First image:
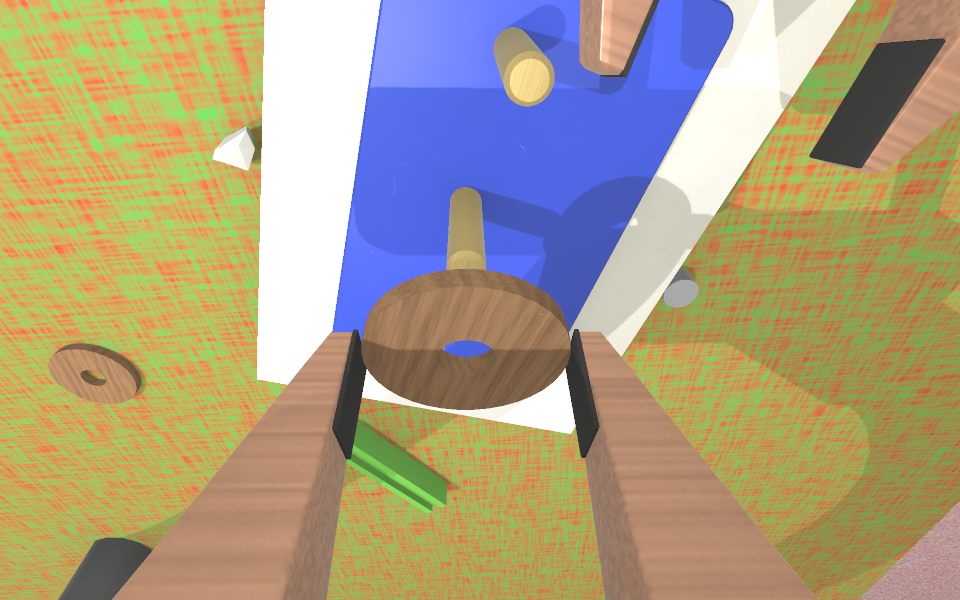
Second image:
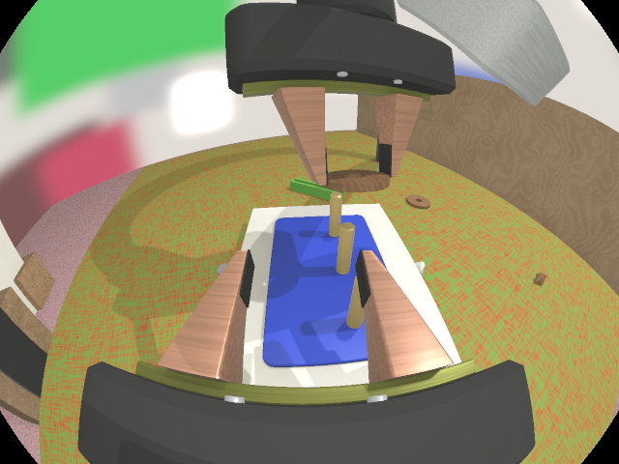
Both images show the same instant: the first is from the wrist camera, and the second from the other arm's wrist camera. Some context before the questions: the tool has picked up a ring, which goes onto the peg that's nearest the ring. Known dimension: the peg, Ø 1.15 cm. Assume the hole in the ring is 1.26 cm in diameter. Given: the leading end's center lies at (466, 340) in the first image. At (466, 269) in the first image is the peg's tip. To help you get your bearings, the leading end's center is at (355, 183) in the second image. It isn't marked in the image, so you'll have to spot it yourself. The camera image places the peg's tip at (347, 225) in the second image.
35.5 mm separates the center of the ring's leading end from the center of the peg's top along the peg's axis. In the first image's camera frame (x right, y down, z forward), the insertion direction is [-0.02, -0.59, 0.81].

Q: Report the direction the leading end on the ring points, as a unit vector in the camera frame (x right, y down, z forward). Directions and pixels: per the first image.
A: [-0.01, -0.73, 0.68]
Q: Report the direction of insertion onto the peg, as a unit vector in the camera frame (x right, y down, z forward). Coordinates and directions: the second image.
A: [0.02, 0.81, 0.59]
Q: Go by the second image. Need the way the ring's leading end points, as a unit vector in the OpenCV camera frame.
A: [0.07, 0.90, 0.43]
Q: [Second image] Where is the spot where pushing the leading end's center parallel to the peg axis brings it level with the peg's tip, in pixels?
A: (350, 229)
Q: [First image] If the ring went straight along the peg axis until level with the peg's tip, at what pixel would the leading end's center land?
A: (465, 254)
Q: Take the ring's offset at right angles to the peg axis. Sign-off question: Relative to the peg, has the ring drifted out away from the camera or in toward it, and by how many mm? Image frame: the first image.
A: In toward the camera, 5.0 mm
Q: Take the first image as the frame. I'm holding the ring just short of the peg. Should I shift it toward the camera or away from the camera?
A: I should shift it away from the camera.
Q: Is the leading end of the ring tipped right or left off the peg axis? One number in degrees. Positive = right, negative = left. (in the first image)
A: 0
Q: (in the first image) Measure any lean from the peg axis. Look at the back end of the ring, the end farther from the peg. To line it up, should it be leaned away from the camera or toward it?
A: Toward it
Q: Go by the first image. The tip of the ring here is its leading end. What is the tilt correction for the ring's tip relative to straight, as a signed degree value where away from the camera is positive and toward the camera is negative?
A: +11°
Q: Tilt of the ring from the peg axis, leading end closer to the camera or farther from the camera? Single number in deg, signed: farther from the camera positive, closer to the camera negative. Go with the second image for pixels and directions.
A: -9
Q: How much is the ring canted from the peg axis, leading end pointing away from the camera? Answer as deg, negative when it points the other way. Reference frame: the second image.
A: -9
